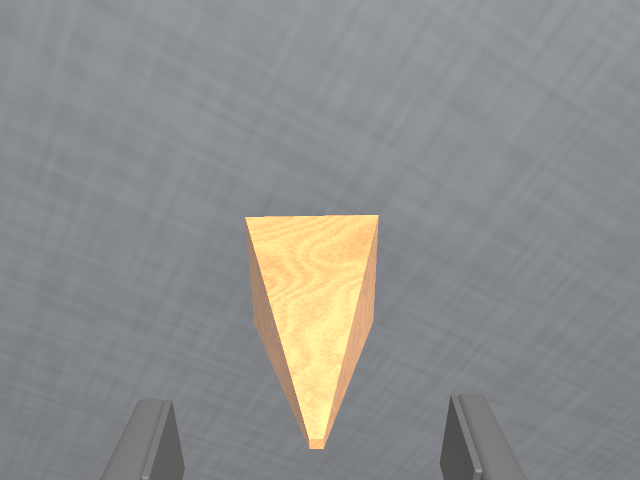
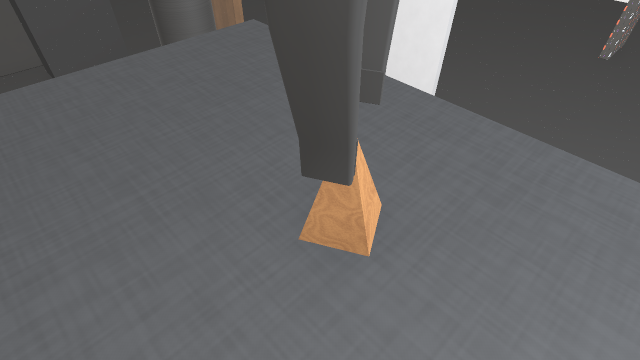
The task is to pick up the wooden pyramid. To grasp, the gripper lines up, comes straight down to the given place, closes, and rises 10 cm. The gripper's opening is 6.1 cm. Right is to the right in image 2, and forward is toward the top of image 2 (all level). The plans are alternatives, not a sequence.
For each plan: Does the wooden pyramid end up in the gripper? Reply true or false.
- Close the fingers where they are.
true
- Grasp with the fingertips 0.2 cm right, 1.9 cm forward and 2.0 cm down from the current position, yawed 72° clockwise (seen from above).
false
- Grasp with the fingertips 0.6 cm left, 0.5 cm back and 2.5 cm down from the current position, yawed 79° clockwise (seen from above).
true
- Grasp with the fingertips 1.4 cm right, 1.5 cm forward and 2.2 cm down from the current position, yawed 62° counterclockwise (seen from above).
false
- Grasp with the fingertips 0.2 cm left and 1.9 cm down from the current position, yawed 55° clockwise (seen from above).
true
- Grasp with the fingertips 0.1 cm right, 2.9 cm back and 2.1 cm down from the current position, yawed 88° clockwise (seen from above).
false
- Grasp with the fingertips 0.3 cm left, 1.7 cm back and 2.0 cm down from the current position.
true
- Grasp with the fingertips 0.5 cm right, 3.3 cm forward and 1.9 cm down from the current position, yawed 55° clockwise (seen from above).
false
